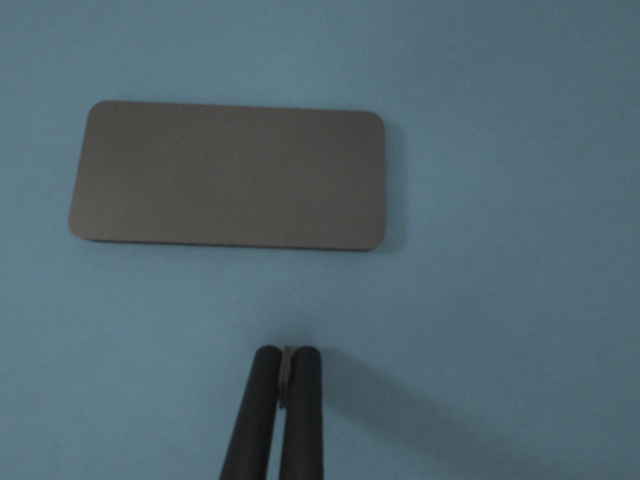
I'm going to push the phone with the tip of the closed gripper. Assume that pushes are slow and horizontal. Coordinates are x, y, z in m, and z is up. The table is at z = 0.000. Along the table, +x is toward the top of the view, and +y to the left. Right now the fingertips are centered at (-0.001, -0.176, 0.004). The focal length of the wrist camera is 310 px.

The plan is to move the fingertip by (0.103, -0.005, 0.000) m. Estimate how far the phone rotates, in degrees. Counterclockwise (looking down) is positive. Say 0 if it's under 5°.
41

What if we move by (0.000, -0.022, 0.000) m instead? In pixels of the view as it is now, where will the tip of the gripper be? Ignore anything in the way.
(341, 358)

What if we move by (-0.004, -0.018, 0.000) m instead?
(331, 369)

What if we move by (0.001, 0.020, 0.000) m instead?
(239, 356)

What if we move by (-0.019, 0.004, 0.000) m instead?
(277, 408)
